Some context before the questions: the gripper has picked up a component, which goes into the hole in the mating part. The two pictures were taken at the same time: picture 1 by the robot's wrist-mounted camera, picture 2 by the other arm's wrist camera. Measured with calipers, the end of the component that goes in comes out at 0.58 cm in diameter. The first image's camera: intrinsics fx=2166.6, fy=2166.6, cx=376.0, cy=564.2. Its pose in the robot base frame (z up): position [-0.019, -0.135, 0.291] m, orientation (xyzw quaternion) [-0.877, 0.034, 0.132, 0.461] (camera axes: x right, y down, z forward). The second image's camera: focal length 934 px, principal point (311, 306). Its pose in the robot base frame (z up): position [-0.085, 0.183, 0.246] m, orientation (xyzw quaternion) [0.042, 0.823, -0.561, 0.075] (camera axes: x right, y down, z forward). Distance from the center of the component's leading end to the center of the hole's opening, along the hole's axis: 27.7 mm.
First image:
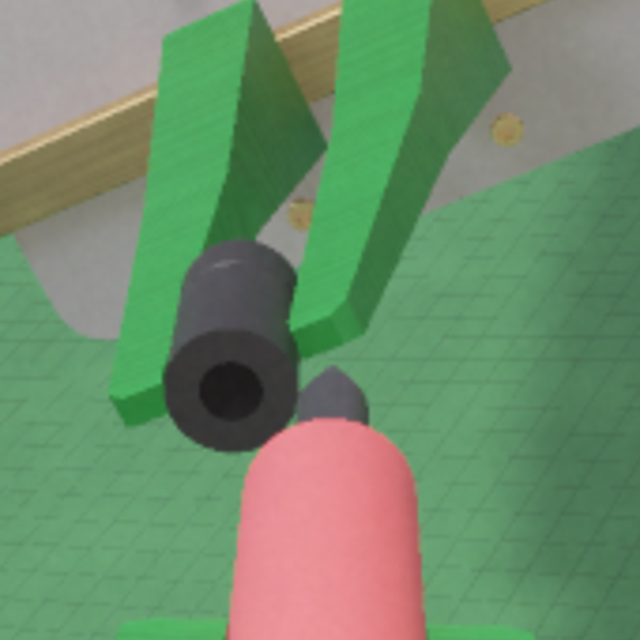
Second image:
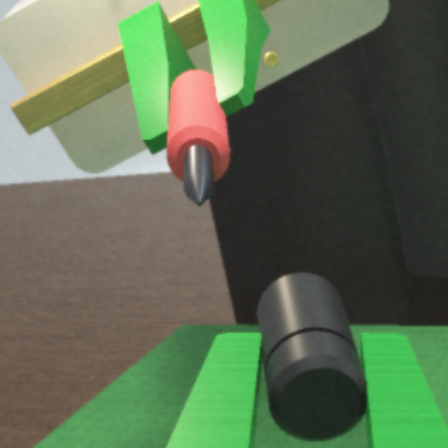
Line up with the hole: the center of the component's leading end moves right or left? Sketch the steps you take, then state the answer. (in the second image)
Tip at (199, 204), hole at (300, 312)
Gap along the axis ≈ 27.7 mm
Pushed straight in, it lands at (199, 266)
Its miss has a component of 95.1 px left
Scale that way ≈ 6.57 px/mm
Offset = 95.1 / 6.57 = 14.5 mm
Answer: Right
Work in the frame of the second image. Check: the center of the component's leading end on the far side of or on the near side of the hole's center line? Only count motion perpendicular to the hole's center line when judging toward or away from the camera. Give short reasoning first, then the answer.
The second image: tip at (199, 204), hole at (300, 312)
The first image: tip at (333, 369), hole at (231, 391)
Let g be the gap along the axis, d the offset away from the second image's camera, and s the offset to the right in the second image
s ≈ -14.5 mm
In the second image it looks 22.4 mm out along the axis: 0.45 g - 0.89 d - 0.1 s = 22.4
In the first image it looks -2.9 mm out along the axis: 0.4 g + 0.81 d + 0.43 s = -2.9
Solving: g = 27.7 mm, d = -9.5 mm
Answer: Near side
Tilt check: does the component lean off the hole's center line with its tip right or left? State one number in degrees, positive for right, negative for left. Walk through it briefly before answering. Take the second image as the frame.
Tip at (199, 204)
50 mm back along its center line: (197, 122)
If it were straight, that would be at (199, 128)
The difference has a component of 1.4 px left
At about 4.49 px/mm, that's 1.4 / 4.49 = 0.3 mm
Its tail end leans asin(0.3 / 50) = 0° that way
Answer: 0
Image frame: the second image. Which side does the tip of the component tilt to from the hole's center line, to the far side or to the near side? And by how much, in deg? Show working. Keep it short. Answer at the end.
Tip at (199, 204)
50 mm back along its center line: (197, 122)
If it were straight, that would be at (199, 128)
The difference has a component of 6.2 px to the near side
At about 4.41 px/mm, that's 6.2 / 4.41 = 1.4 mm
Its tail end leans asin(1.4 / 50) = 2° that way, so its tip points to the far side
Answer: Far side, 2°
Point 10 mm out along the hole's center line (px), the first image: (226, 433)
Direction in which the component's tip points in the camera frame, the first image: [-0.01, -0.44, 0.90]
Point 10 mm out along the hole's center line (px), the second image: (294, 285)
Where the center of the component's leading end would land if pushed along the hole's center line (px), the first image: (334, 256)
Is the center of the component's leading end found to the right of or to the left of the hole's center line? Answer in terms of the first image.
Right
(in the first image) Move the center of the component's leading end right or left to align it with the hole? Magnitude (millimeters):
Left, 9.1 mm
